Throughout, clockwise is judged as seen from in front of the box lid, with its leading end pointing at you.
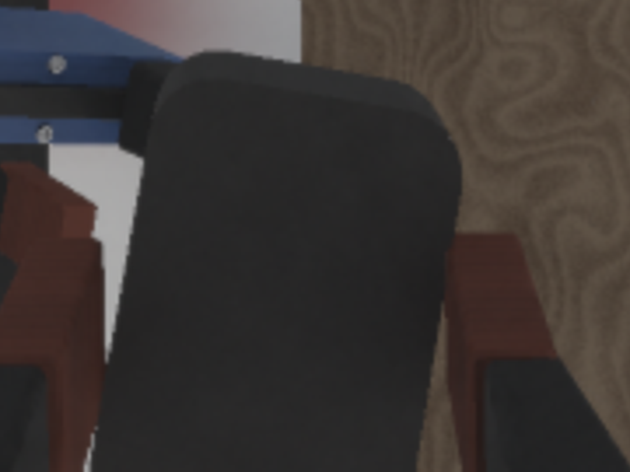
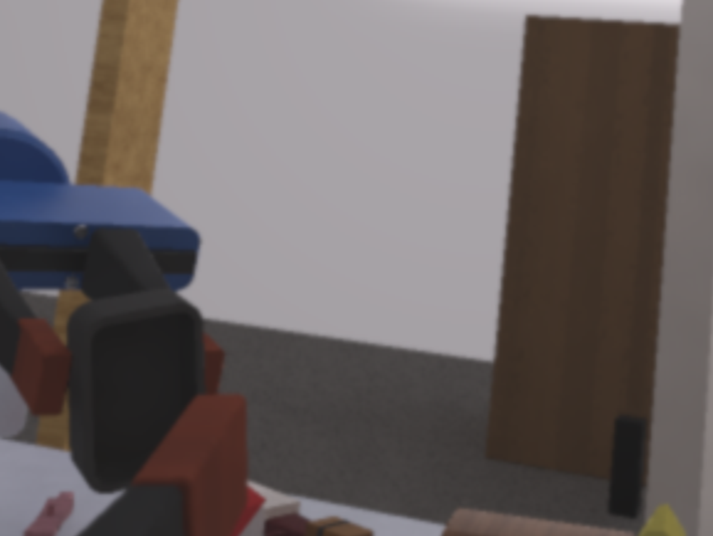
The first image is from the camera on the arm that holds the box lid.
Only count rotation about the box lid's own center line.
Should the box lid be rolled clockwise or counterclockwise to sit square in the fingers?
Clockwise
